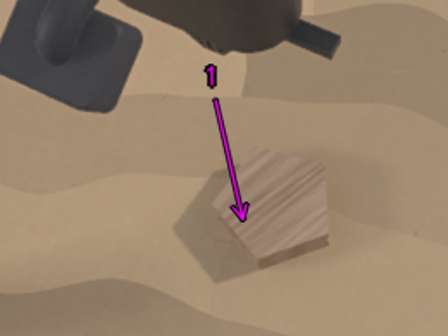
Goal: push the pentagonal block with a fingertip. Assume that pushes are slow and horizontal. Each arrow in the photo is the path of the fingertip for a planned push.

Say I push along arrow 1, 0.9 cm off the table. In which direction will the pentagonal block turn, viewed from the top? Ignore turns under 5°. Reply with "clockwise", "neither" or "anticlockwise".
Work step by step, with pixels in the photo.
The push goes from (215, 100) to (242, 219).
In the photo, it goes mostly down.
The center of mass is at (276, 207).
The push's line passes left of the center of mass.
Pushing down, left of the center of mass, turns it counterclockwise.
Answer: anticlockwise
